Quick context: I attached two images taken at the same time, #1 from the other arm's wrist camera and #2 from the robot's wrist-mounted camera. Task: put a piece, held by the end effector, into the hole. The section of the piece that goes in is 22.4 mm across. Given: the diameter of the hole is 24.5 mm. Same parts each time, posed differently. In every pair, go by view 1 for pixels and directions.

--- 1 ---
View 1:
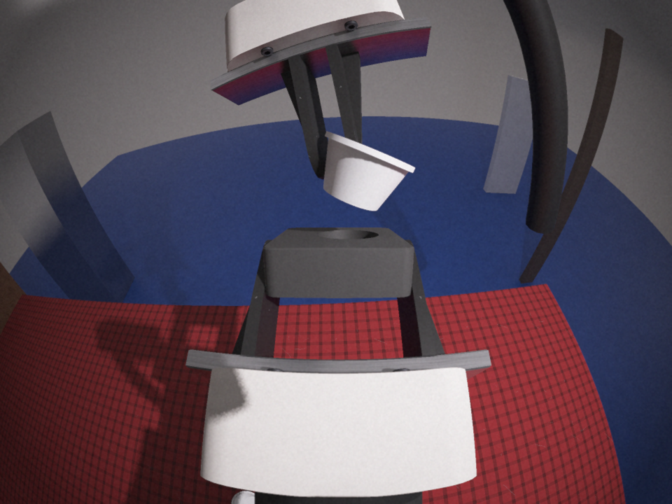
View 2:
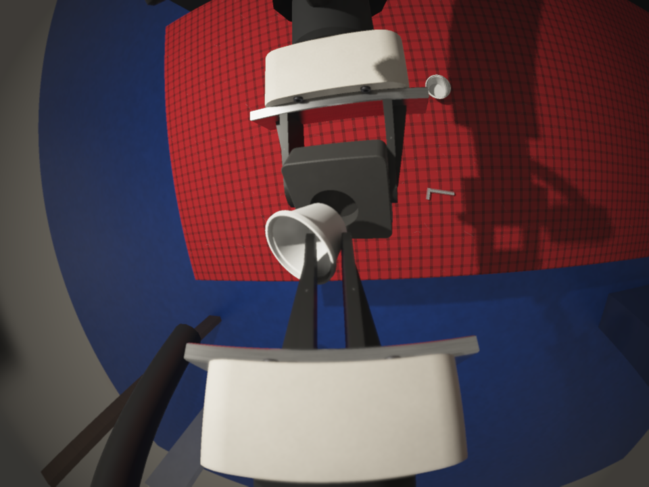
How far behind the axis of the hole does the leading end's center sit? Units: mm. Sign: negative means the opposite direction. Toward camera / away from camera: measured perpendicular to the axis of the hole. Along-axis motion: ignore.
-3
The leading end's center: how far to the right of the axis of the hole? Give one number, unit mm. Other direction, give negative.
1
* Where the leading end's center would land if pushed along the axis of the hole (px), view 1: (350, 235)
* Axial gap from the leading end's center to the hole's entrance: 15 mm

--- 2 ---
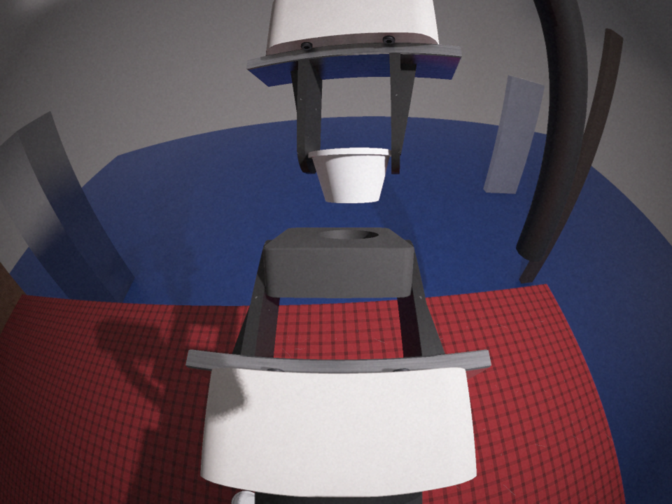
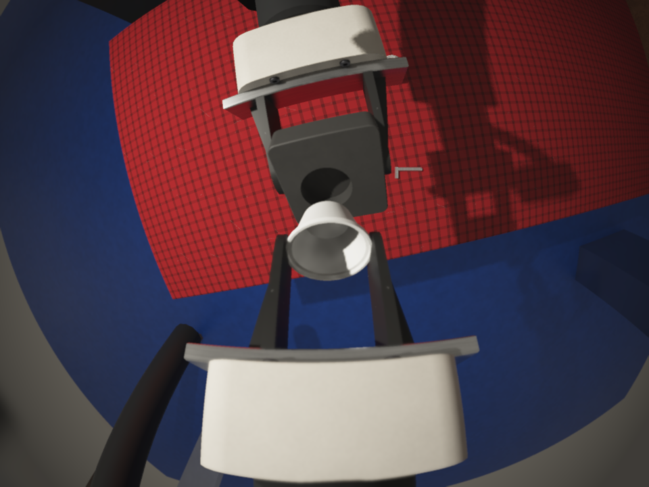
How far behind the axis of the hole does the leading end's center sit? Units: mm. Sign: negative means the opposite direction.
8
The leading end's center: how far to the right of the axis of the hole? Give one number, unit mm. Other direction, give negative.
1
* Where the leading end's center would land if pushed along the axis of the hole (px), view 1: (351, 231)
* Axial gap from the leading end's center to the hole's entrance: 13 mm

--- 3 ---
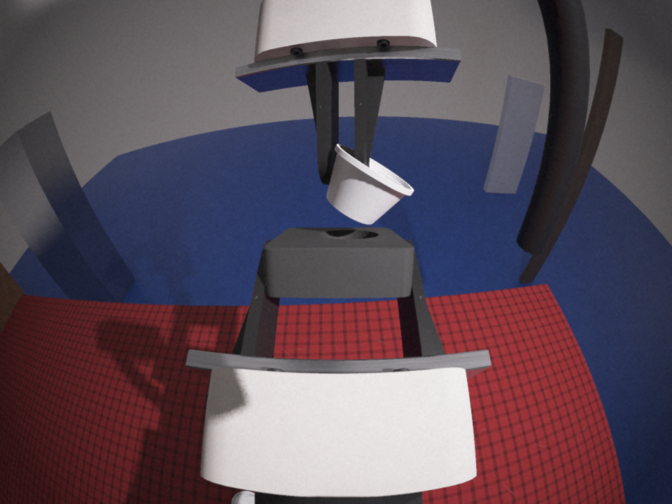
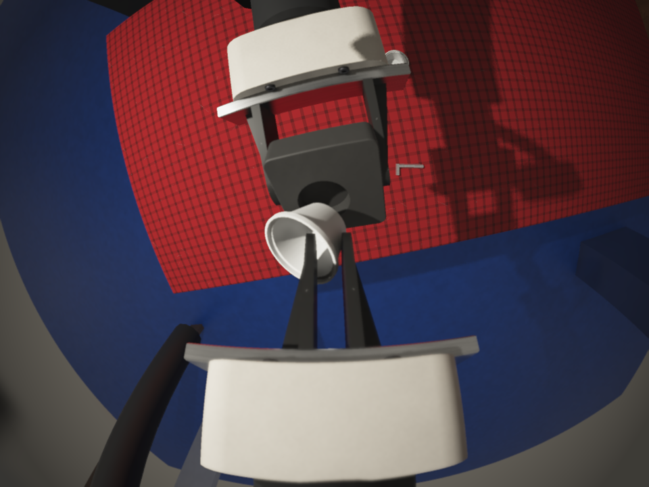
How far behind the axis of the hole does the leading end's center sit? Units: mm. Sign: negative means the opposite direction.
5
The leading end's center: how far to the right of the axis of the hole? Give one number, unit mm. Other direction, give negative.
1
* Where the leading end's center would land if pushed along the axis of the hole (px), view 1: (350, 232)
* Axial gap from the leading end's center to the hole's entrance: 10 mm

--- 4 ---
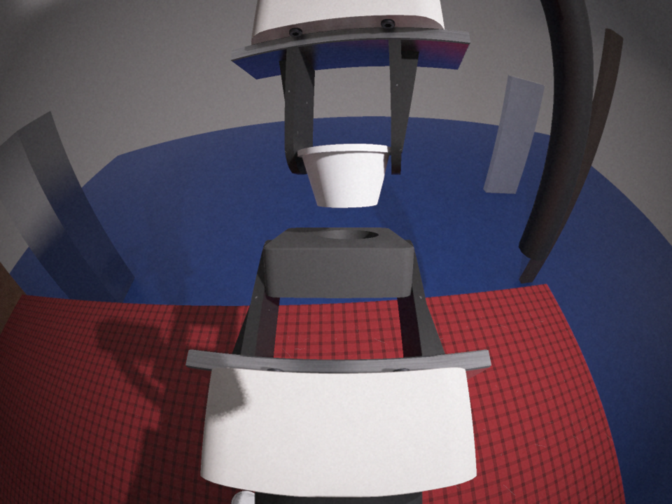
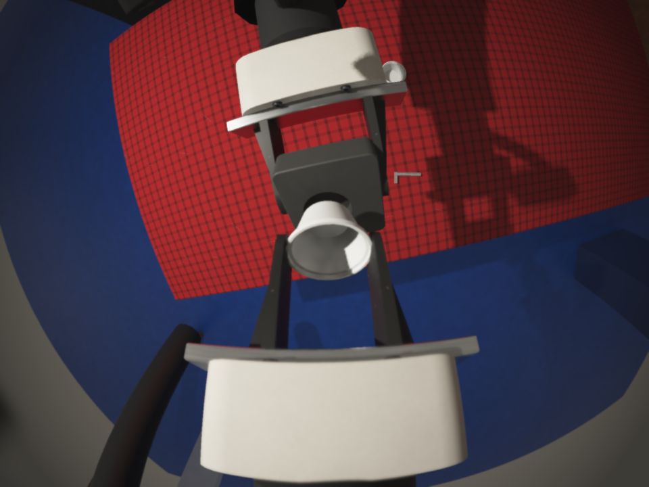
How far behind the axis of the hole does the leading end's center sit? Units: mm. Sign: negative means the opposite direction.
-5
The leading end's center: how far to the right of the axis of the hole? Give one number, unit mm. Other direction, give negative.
0
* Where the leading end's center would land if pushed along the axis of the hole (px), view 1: (347, 236)
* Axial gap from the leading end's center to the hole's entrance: 12 mm
